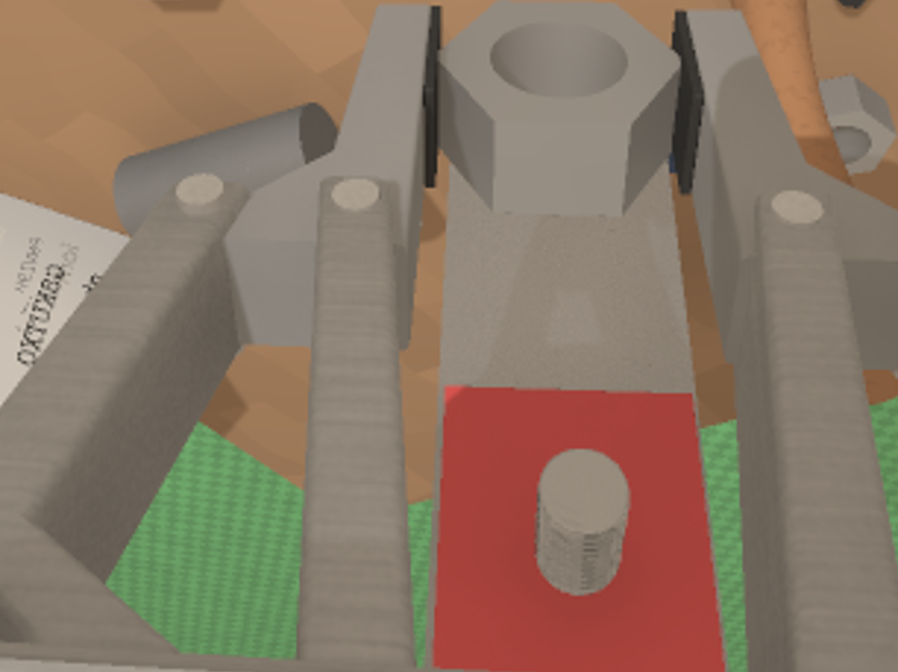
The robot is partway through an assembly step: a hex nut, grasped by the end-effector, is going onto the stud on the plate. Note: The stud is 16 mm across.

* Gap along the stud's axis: 85.1 mm
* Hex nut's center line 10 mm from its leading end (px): (557, 82)
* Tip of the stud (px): (584, 488)
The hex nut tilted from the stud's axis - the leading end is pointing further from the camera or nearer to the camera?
Nearer
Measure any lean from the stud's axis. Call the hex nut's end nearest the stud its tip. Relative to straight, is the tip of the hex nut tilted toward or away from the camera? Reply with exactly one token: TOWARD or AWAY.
TOWARD
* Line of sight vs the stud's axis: 26.5 degrees
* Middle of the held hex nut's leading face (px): (553, 148)
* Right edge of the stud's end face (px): (626, 494)
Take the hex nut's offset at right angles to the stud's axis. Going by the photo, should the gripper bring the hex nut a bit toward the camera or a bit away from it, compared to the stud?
A bit toward the camera, 1.6 mm.
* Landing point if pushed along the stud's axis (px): (537, 473)
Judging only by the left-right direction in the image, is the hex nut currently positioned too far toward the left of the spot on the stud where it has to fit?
Yes
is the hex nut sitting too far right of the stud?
no
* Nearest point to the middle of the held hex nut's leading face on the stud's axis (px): (618, 163)
